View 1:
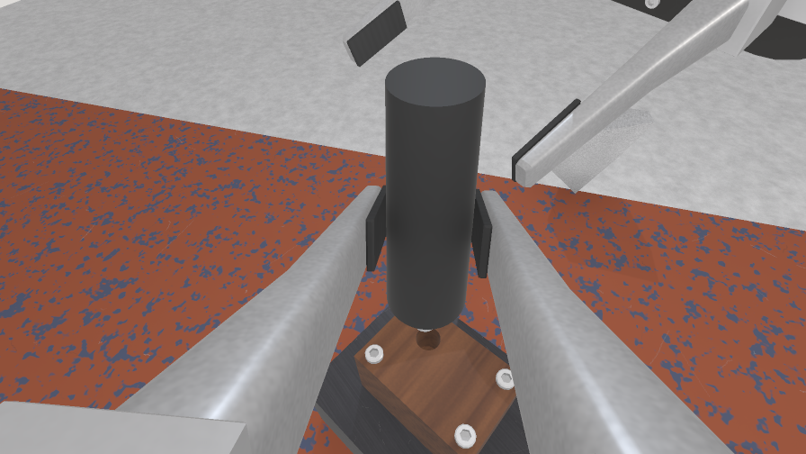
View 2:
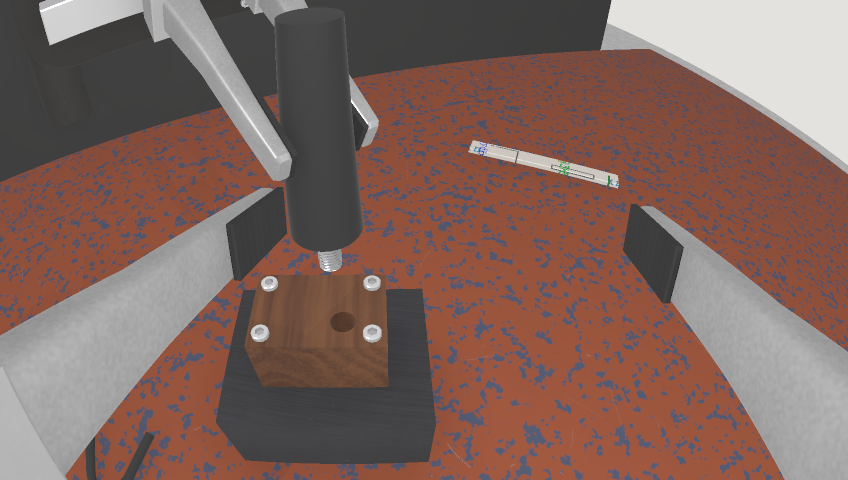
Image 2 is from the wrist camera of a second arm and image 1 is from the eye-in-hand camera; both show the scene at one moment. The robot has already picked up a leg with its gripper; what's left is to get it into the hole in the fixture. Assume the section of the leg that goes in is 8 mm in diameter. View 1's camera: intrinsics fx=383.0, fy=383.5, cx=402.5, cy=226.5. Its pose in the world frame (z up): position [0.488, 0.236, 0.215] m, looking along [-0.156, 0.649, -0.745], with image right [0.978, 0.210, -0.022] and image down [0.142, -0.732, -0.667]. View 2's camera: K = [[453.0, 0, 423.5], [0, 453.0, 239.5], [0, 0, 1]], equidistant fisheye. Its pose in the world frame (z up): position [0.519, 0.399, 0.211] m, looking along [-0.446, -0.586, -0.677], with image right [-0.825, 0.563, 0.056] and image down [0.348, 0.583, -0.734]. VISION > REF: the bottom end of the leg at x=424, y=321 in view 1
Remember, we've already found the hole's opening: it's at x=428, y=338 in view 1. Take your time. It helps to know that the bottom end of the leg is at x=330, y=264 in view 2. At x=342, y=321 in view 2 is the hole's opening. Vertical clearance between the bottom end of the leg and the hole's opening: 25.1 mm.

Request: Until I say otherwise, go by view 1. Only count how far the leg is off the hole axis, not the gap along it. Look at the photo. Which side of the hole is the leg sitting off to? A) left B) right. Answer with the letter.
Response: A

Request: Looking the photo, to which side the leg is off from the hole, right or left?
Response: Left

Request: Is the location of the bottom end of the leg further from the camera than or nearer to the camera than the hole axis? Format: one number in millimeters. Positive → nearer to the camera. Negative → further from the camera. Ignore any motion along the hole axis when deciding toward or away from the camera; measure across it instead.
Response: 6

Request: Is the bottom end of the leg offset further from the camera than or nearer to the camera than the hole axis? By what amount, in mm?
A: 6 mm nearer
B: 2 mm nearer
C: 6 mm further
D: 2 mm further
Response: A

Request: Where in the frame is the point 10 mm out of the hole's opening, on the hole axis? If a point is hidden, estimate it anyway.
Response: x=428, y=326

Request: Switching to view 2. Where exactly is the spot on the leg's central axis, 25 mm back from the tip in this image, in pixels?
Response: x=324, y=206

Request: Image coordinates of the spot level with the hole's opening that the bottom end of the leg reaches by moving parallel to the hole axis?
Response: x=337, y=309

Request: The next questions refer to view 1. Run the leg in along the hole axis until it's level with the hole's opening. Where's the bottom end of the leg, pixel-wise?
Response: x=423, y=353

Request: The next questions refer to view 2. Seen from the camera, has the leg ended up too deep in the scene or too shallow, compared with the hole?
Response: Too deep

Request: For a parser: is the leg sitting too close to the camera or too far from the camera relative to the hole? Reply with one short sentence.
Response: It is too far from the camera.
